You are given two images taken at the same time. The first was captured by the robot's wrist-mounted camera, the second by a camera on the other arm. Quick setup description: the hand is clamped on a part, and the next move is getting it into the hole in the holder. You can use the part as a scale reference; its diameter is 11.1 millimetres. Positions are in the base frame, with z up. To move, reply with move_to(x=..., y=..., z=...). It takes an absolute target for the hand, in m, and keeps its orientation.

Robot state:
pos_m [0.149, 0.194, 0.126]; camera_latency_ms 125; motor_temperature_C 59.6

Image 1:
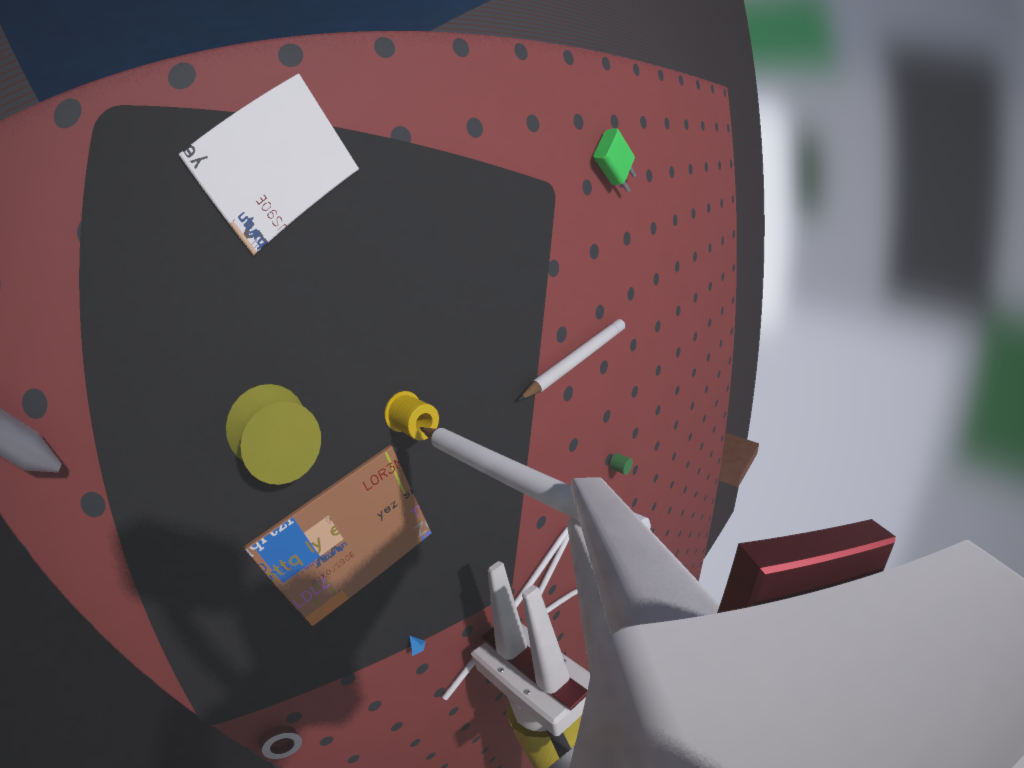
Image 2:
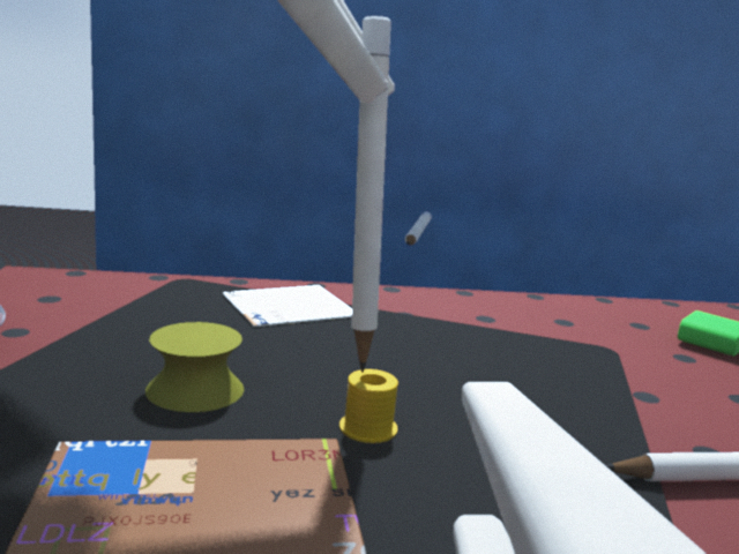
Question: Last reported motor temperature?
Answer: 59.6 C
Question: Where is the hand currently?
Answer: [0.149, 0.194, 0.126]
